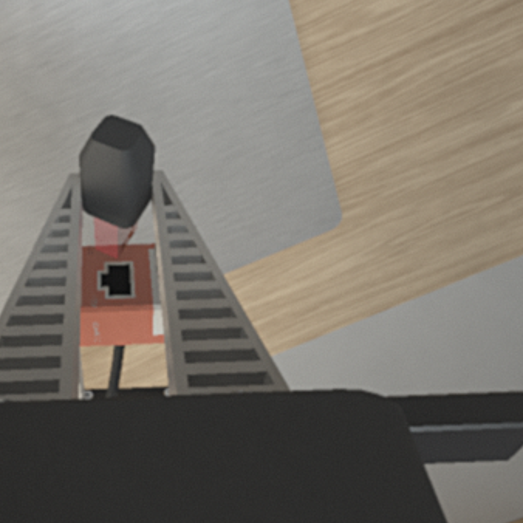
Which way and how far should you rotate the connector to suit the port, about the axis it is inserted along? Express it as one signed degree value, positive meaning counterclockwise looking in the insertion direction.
+30°

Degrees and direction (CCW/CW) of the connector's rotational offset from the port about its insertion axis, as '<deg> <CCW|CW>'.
30 CW

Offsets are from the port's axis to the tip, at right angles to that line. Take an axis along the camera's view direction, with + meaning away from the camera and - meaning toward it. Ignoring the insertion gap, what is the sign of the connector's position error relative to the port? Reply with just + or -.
-

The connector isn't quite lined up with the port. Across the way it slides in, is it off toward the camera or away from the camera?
toward

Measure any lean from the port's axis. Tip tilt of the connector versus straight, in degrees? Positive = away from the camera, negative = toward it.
+6°

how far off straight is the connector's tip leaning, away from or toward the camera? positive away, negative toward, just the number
+6°
